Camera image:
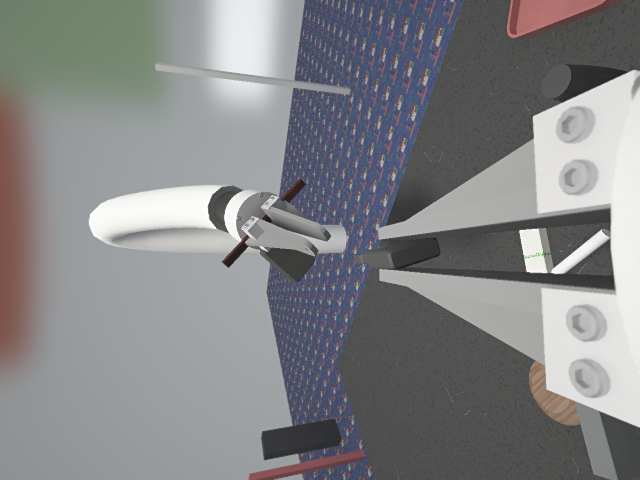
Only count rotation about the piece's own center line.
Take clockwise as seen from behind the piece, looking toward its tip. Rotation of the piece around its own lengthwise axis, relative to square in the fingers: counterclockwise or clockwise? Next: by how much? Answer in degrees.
15° counterclockwise

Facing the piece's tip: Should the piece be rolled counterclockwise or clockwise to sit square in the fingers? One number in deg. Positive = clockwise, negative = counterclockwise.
-15

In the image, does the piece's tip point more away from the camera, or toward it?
Away
